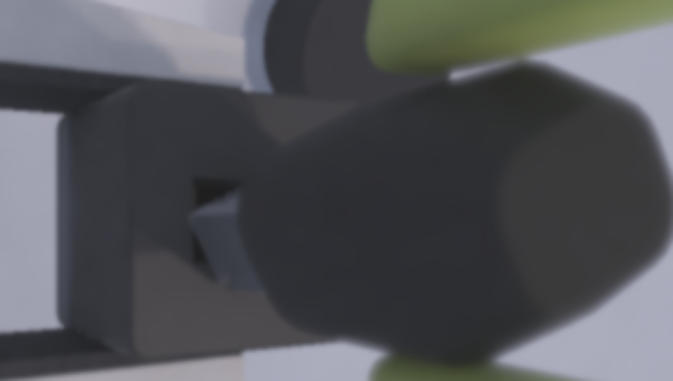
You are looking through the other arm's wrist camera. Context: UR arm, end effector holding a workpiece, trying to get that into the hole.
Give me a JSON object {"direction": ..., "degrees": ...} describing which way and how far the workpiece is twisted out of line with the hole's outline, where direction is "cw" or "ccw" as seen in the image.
{"direction": "ccw", "degrees": 27}
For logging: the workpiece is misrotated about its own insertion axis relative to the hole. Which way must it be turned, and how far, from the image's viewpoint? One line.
clockwise 27 degrees
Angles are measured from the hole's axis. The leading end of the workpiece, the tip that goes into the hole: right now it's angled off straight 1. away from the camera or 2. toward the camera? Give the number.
1
